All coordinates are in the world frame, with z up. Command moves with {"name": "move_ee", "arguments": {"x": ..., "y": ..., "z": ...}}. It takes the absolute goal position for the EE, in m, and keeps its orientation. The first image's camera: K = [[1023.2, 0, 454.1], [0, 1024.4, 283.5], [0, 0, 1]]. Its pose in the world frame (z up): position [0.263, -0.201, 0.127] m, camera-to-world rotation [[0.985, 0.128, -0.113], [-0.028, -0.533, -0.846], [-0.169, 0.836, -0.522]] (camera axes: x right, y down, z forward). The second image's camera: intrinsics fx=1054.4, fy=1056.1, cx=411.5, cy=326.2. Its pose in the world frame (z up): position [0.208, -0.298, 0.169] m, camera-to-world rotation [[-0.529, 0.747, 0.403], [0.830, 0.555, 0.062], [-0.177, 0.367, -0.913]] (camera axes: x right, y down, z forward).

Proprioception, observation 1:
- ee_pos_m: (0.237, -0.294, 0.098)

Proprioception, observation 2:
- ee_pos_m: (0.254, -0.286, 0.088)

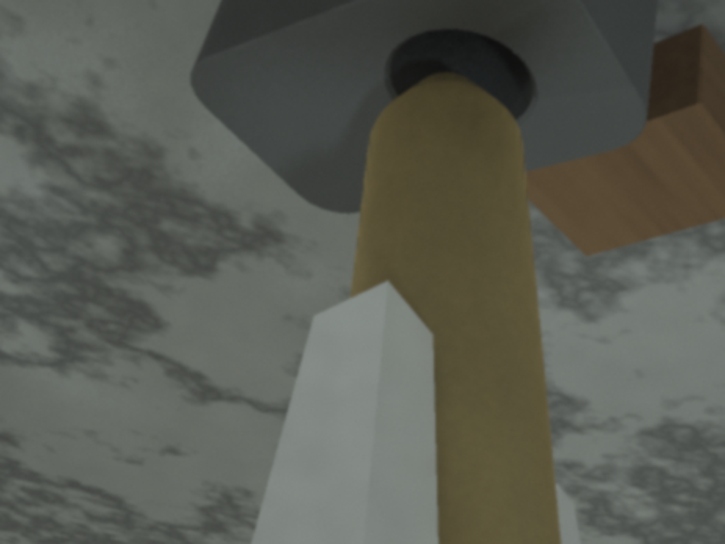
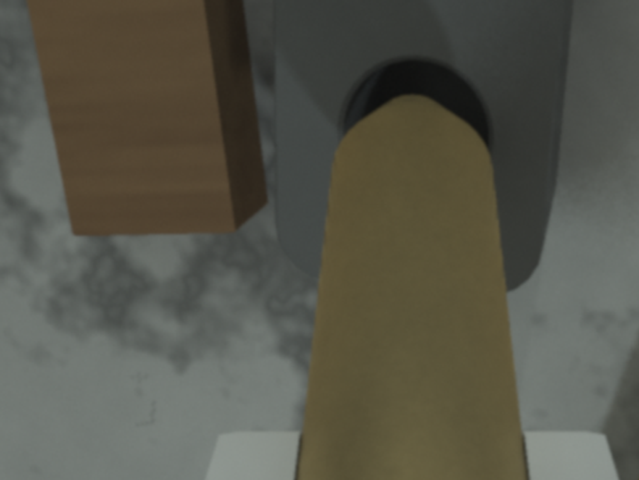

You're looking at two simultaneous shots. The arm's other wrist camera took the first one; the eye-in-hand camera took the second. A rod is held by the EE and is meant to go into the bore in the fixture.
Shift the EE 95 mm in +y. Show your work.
Now at (0.254, -0.286, 0.088)
Move by (0.000, 0.095, 0.000)
x: 0.254 + 0.000 = 0.254
y: -0.286 + 0.095 = -0.191
z: 0.088 + 0.000 = 0.088
Answer: {"name": "move_ee", "arguments": {"x": 0.254, "y": -0.191, "z": 0.088}}
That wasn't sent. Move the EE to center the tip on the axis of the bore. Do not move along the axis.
{"name": "move_ee", "arguments": {"x": 0.255, "y": -0.285, "z": 0.088}}
